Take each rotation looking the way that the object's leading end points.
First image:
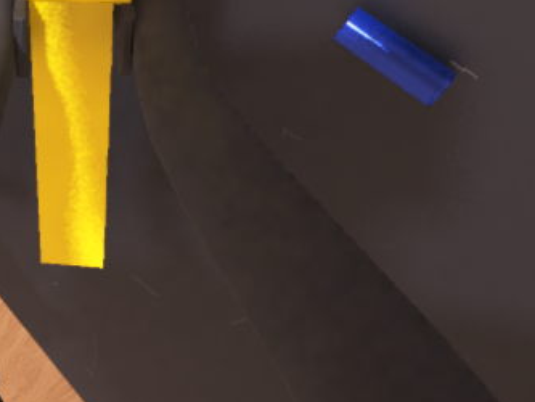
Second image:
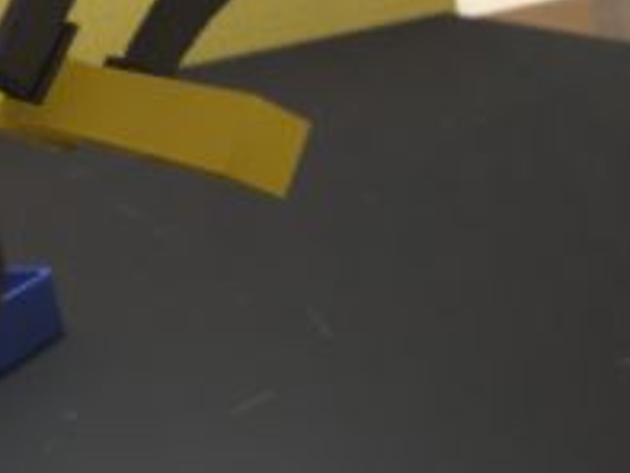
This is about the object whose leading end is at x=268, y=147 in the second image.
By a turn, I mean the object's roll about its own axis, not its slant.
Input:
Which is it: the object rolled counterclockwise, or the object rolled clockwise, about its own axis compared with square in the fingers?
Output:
clockwise

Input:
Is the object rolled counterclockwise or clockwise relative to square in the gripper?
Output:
clockwise

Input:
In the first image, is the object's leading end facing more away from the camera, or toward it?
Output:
away
